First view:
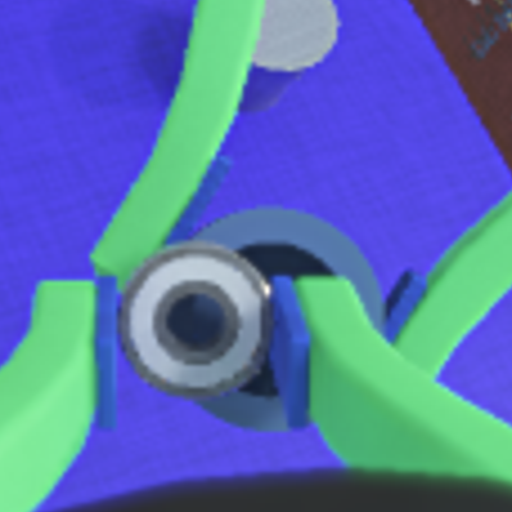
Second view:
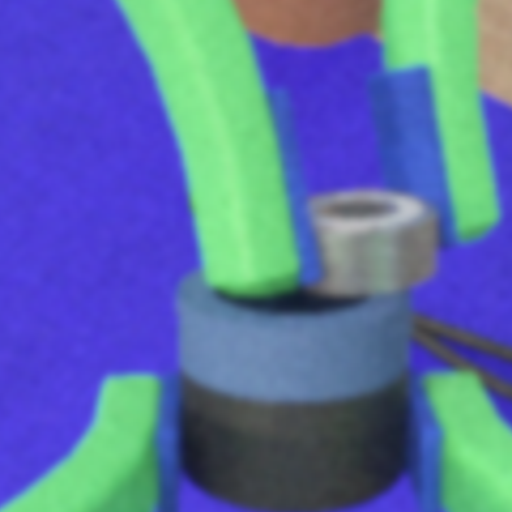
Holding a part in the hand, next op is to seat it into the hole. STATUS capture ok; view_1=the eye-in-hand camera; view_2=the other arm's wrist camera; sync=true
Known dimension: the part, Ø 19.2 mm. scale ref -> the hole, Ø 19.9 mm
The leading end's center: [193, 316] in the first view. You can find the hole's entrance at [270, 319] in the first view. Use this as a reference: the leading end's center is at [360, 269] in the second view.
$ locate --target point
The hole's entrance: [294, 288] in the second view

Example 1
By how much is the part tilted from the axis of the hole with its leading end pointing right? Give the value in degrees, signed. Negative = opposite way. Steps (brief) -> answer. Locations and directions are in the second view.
Leading end at [360, 269]
10 mm back along its center line: [358, 192]
If it were straight, that would be at [362, 193]
The difference has a component of 4.2 px left
At about 8.1 px/mm, that's 4.2 / 8.1 = 0.5 mm
Its back end leans asin(0.5 / 10) = 3° that way, so its leading end points right
=> 3
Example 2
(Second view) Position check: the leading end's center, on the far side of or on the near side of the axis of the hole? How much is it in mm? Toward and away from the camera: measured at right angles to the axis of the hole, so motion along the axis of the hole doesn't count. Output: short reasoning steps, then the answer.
Leading end at [360, 269], hole at [294, 288]
Gap along the axis ≈ 0.7 mm
Pushed straight in, it lands at [360, 274]
Its miss has a component of 14.0 px to the far side
Scale that way ≈ 2.62 px/mm
Offset = 14.0 / 2.62 = 5.3 mm
=> 5.3 mm to the far side
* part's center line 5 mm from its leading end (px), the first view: [195, 320]
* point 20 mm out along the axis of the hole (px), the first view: [281, 330]
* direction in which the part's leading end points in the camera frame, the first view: [-0.02, -0.02, 1.00]
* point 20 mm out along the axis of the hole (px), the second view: [295, 128]
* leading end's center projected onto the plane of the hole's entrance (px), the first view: [193, 315]
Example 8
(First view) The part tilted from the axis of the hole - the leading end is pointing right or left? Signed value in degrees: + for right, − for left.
-2
